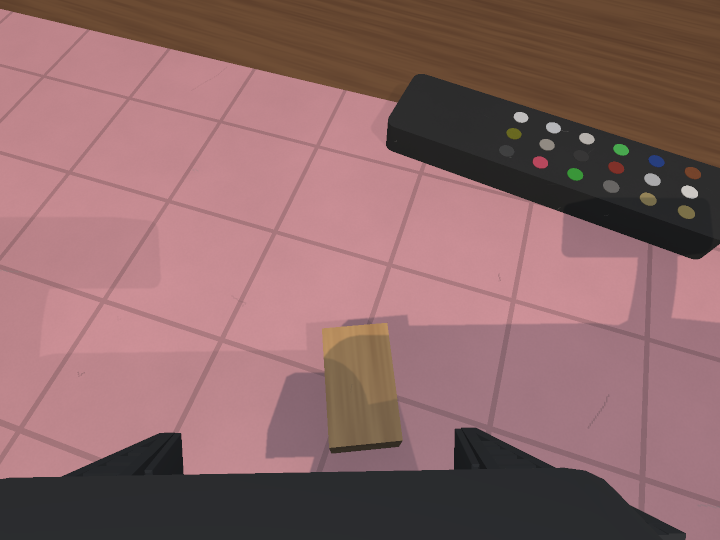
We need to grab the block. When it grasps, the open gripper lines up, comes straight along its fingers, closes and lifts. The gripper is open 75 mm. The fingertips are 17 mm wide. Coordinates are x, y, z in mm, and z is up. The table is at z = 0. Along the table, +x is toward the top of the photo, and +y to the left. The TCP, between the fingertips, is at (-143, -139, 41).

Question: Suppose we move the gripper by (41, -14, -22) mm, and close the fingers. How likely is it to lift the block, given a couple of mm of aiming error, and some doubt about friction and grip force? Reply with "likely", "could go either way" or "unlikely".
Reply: likely

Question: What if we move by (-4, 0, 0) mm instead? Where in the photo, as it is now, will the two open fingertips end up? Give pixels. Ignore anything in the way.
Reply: (181, 475) and (455, 470)

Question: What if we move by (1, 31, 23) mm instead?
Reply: (17, 445) and (339, 440)
